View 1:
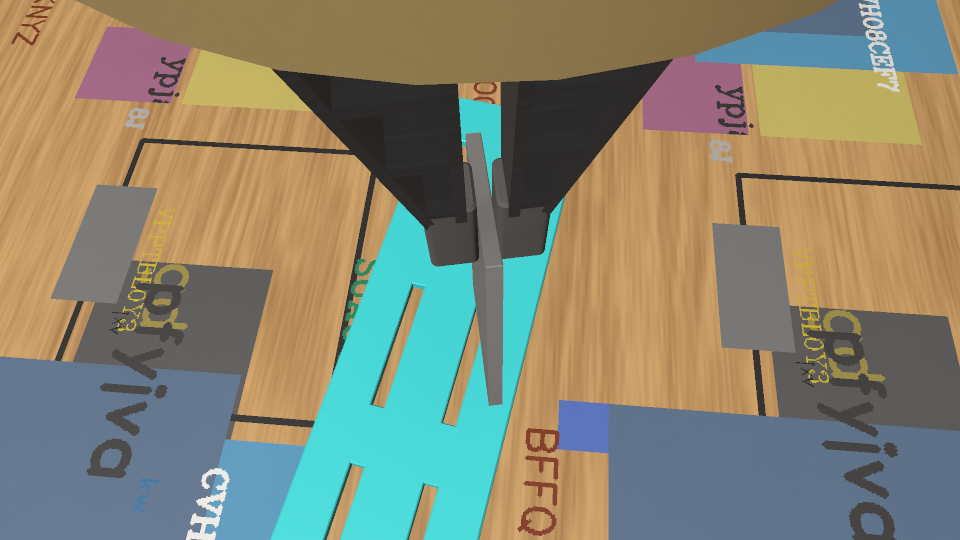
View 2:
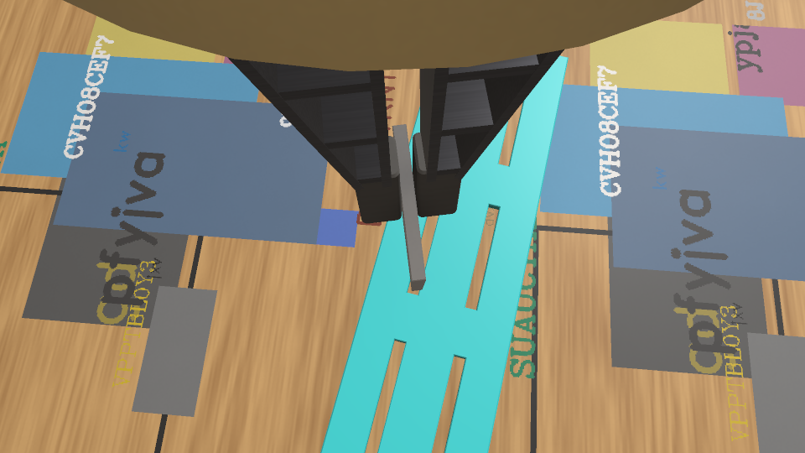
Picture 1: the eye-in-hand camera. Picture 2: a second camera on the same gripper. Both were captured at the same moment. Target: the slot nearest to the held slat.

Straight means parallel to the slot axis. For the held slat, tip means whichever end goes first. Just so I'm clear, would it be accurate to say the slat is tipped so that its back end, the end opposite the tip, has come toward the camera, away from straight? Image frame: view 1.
No
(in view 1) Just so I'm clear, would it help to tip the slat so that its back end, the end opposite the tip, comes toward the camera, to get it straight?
Yes
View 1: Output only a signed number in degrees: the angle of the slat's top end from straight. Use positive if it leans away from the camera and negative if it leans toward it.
10.0
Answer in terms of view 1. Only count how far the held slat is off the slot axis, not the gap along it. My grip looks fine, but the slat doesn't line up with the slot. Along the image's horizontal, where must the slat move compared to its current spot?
To the left of it.
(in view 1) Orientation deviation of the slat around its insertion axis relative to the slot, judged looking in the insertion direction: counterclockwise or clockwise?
counterclockwise
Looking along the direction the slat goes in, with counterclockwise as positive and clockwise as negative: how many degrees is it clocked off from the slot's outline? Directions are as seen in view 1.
21.5°
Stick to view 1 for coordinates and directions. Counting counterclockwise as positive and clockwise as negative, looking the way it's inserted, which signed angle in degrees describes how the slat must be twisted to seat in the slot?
-21.5°
